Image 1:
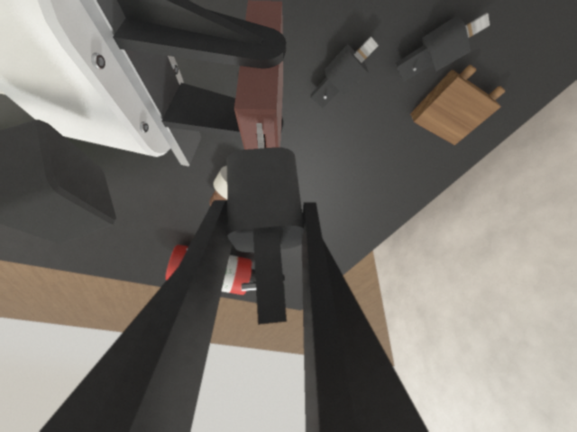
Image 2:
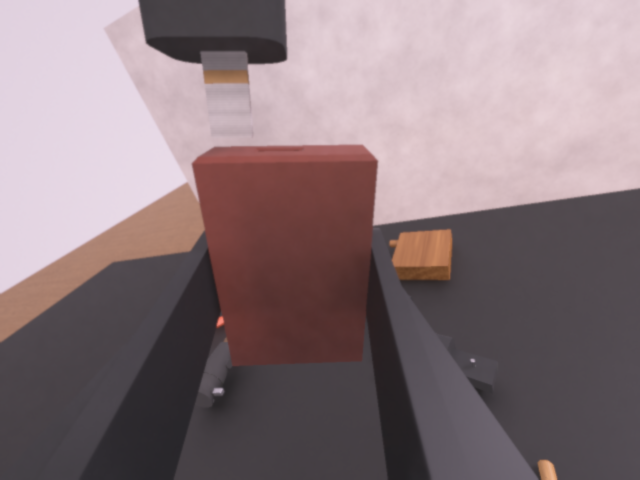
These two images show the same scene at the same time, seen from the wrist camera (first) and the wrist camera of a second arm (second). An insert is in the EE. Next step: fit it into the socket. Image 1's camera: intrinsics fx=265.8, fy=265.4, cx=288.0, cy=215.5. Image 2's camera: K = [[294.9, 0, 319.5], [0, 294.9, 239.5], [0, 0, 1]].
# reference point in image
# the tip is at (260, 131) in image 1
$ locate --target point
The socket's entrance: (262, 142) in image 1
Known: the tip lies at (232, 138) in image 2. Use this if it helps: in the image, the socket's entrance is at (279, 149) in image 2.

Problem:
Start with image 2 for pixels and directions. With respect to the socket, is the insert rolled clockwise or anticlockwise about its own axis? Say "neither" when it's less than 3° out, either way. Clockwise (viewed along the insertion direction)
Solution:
neither
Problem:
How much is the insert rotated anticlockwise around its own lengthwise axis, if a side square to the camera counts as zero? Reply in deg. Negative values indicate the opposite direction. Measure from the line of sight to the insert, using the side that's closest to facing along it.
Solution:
-14
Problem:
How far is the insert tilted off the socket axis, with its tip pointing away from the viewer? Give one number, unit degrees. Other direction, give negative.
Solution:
-7
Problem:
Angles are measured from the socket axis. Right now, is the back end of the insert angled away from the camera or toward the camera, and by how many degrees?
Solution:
Away from the camera, 7 degrees
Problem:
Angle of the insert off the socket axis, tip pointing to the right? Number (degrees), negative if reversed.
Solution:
-1
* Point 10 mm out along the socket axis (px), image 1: (260, 165)
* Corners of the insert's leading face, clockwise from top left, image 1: (256, 123), (261, 123), (263, 138), (259, 138)
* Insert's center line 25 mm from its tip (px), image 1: (264, 197)
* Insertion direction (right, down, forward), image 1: [0.02, -0.93, 0.37]
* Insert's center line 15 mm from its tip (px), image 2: (224, 55)
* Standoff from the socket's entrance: 2 mm
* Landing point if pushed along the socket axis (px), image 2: (234, 149)
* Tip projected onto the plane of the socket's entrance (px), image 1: (260, 125)
